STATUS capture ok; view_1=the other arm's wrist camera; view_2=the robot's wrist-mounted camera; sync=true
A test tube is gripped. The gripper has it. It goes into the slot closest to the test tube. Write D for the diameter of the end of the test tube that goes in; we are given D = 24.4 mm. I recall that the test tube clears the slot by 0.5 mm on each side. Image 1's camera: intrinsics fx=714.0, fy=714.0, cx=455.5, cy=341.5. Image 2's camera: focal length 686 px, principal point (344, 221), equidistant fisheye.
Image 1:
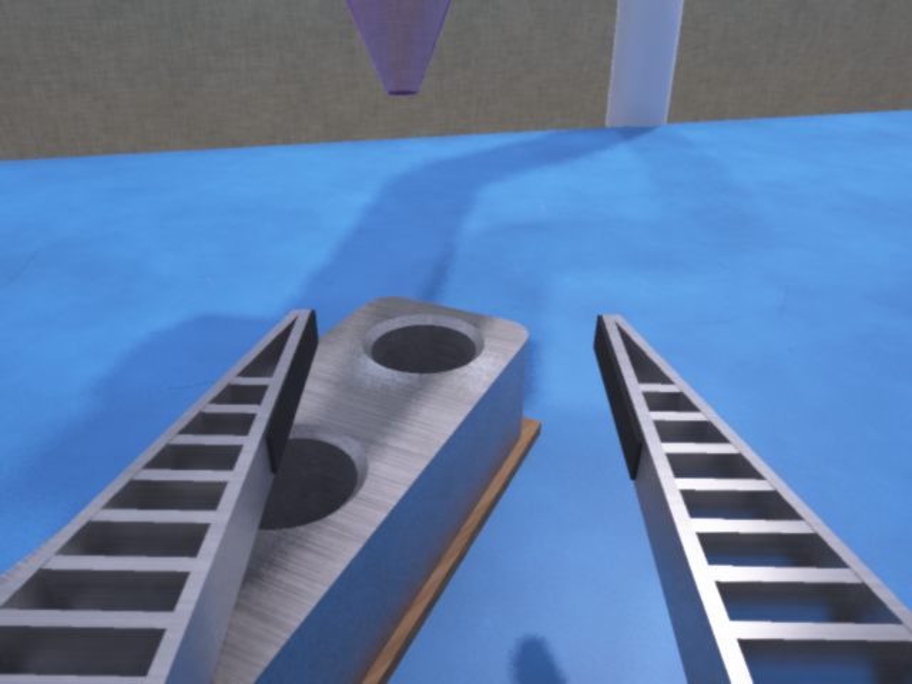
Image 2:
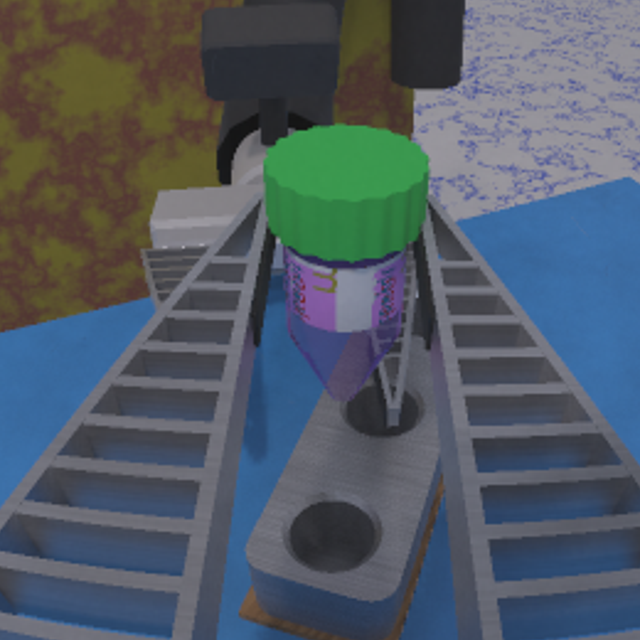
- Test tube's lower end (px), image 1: (402, 92)
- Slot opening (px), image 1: (423, 341)
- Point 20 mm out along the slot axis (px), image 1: (422, 264)
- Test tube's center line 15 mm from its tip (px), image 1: (399, 10)
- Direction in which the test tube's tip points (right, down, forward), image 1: [0.00, 0.89, 0.46]
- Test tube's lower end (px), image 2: (342, 392)
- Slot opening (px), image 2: (332, 530)
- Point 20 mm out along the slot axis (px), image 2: (330, 491)
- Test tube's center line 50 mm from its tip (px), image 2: (345, 210)
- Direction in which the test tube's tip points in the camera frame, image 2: [-0.01, 0.84, 0.54]
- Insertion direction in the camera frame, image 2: [0.01, 0.86, 0.52]
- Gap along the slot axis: 57 mm
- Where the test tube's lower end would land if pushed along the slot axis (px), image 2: (344, 526)
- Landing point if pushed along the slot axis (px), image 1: (407, 344)
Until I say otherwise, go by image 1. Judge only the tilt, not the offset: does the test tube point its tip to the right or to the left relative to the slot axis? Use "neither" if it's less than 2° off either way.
neither
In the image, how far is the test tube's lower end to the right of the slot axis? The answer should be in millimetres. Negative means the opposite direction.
-4
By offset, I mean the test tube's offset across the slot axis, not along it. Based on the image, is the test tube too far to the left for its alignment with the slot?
Yes
